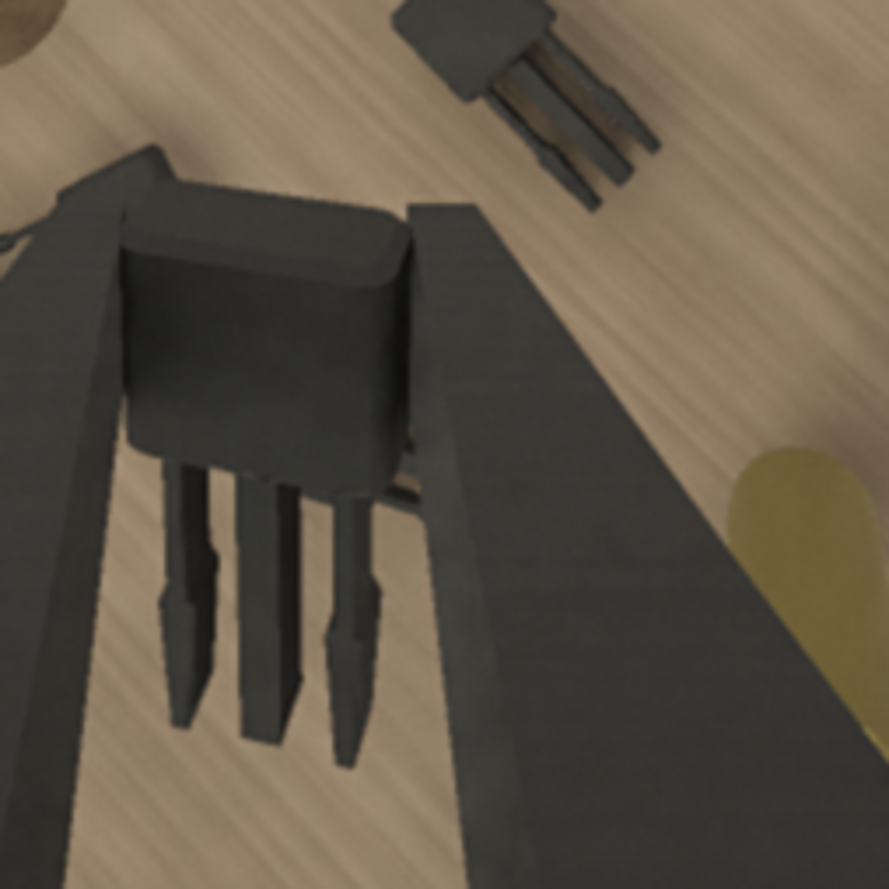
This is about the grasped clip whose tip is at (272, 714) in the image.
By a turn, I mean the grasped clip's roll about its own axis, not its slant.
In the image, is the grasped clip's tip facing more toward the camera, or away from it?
Away

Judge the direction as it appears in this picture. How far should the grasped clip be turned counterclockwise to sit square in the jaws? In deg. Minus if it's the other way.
+17

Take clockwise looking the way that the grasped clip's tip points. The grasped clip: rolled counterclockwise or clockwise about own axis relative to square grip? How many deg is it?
Clockwise, 17°
